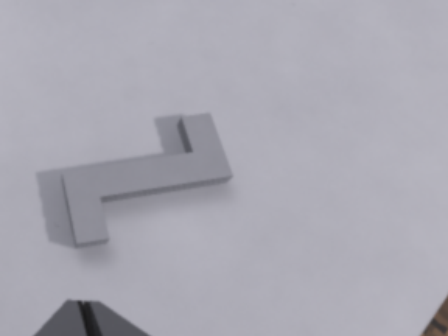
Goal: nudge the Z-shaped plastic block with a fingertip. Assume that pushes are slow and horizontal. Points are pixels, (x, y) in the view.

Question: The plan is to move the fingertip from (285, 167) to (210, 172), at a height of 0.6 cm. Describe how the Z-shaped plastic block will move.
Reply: It slides along with almost no turn.
